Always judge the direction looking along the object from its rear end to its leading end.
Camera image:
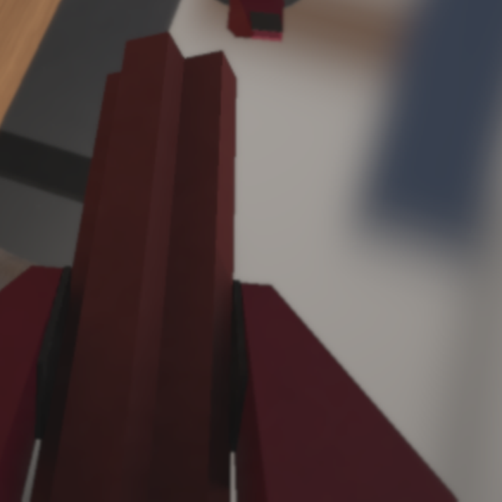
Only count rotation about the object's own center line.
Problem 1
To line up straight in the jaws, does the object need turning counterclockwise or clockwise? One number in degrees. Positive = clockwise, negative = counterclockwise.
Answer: +26
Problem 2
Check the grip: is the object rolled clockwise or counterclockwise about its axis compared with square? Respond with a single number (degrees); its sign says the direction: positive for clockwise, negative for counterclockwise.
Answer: -26
